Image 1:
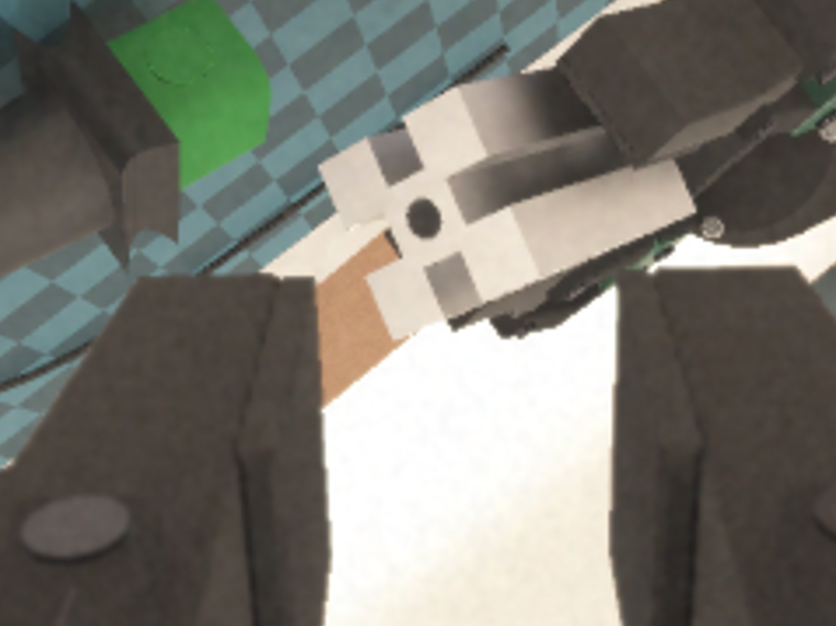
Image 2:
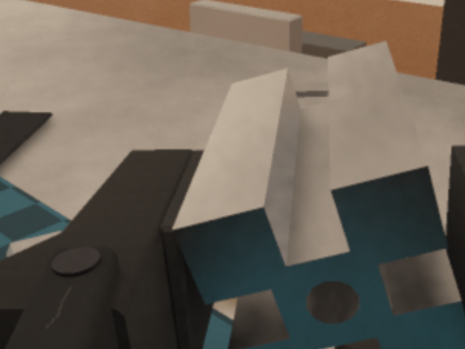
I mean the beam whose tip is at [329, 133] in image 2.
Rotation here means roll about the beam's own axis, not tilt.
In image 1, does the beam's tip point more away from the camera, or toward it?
Toward
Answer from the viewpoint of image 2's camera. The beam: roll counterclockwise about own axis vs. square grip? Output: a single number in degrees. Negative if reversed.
15
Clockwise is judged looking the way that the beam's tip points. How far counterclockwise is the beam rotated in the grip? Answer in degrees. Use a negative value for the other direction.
15
